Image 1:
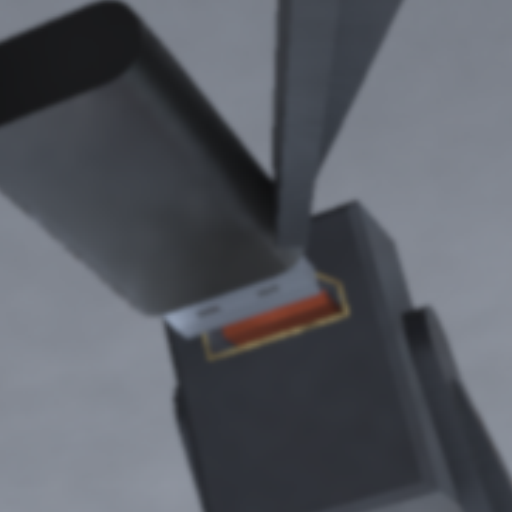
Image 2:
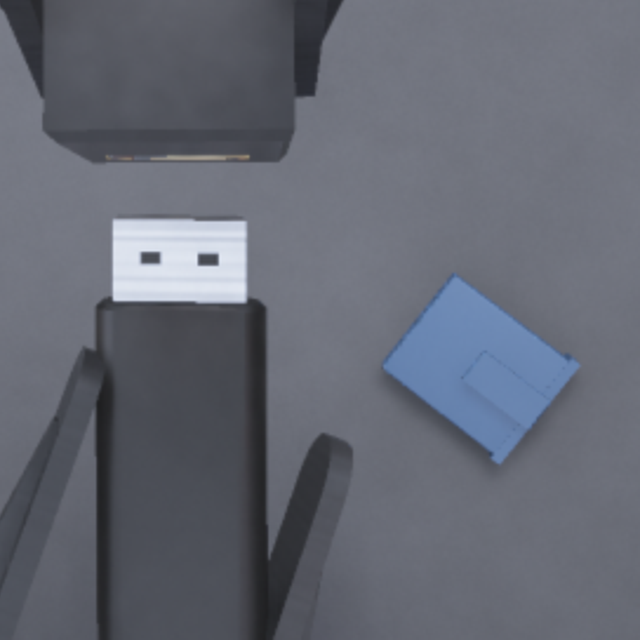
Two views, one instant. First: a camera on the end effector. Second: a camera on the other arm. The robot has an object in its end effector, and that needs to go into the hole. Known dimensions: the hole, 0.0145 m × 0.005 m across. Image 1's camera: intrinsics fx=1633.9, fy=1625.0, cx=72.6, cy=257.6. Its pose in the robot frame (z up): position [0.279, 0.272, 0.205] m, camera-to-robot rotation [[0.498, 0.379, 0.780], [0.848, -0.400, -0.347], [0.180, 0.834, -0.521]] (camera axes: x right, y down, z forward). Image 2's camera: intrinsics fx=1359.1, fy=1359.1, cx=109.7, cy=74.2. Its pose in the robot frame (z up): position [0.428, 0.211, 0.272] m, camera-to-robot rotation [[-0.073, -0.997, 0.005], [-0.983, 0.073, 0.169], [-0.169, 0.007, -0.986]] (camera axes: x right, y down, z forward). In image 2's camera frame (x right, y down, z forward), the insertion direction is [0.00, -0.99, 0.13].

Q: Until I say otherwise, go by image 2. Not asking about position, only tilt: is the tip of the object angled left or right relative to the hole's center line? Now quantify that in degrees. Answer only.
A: 0°

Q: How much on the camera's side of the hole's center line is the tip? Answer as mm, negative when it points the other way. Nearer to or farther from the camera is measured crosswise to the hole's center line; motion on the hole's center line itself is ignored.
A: 0.0

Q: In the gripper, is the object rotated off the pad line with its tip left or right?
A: Left

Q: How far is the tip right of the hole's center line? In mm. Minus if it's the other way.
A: +0.2

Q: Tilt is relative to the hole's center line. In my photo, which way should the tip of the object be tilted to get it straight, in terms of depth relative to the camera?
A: Away from the camera

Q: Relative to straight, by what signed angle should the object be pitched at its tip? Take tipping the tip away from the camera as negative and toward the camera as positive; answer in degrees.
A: -6°
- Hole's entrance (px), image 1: [271, 312]
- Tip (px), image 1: [249, 297]
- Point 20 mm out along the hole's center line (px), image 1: [201, 256]
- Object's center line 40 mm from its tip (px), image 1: [70, 110]
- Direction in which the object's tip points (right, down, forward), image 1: [0.44, 0.39, 0.81]
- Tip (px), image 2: [180, 216]
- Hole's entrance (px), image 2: [178, 157]
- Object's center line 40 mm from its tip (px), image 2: [181, 593]
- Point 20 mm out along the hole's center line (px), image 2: [178, 347]
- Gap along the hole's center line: 6.3 mm
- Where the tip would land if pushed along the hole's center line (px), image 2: [180, 157]
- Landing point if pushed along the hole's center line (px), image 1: [269, 313]

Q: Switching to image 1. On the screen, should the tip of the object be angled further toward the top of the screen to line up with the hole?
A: Yes

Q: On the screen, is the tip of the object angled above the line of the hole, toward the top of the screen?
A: No
